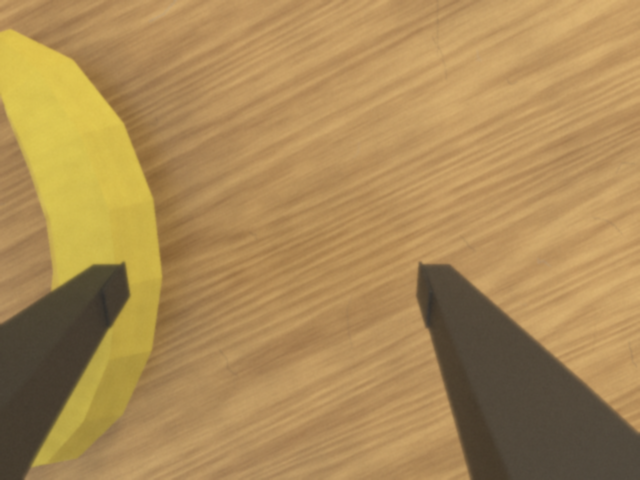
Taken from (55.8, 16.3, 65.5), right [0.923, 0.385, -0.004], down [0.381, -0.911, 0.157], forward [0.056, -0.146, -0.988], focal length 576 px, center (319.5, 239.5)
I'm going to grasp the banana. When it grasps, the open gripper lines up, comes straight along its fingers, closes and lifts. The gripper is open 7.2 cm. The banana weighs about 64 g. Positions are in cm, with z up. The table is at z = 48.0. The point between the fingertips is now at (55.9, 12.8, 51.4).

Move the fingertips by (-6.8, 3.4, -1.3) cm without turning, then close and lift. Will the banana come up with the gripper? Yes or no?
No
